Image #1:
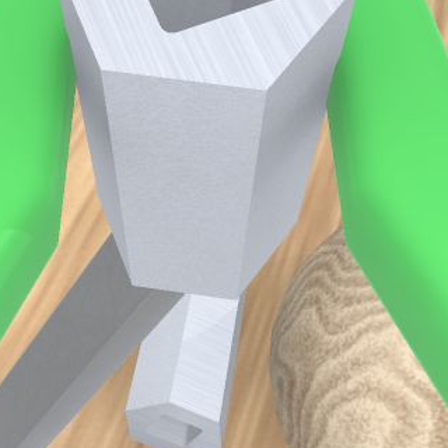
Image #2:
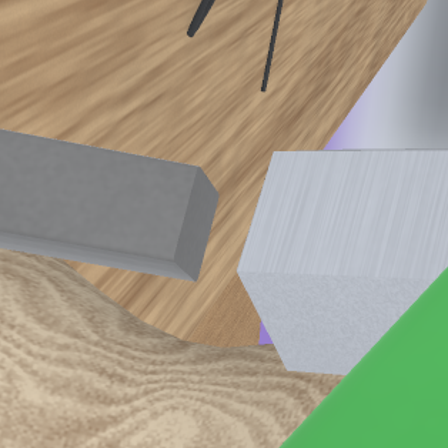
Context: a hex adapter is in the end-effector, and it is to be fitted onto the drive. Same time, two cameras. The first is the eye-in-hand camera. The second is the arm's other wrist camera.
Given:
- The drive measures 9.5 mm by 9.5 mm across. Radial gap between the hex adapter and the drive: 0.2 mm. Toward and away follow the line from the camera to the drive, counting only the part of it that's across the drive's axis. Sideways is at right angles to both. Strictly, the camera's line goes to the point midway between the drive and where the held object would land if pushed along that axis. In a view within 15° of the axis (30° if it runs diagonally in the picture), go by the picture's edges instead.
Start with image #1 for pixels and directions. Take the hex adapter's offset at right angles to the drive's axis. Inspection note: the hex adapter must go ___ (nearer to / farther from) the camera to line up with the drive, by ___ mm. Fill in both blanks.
Farther from, 1.5 mm
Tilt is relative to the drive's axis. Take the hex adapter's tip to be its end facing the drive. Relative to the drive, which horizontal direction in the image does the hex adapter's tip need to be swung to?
Left
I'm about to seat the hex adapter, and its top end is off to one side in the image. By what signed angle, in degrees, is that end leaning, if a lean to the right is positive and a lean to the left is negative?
-13.7°
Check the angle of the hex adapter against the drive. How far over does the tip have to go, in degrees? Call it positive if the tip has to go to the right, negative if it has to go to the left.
-13.7°
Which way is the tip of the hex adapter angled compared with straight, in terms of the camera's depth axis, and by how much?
Away from the camera, 24.9°
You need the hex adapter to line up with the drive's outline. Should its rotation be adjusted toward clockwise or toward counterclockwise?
It should be adjusted toward counterclockwise.
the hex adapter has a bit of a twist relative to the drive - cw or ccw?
cw
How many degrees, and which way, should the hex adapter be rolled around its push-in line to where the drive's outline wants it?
5.9° counterclockwise.
